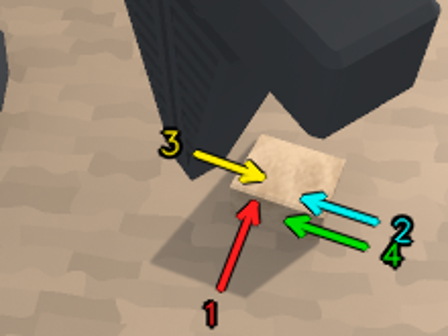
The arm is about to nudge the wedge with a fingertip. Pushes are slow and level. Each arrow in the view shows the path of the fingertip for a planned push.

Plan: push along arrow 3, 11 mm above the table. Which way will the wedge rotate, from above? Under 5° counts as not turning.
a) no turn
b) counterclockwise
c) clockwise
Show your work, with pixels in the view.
The push goes from (196, 153) to (261, 177).
In the view, it goes mostly right.
The center of mass is at (285, 189). Projected to the push's height, it's at (286, 185).
The push's line passes through the center of mass.
Pushing right, through the center of mass, slides it with almost no turn.
Answer: a
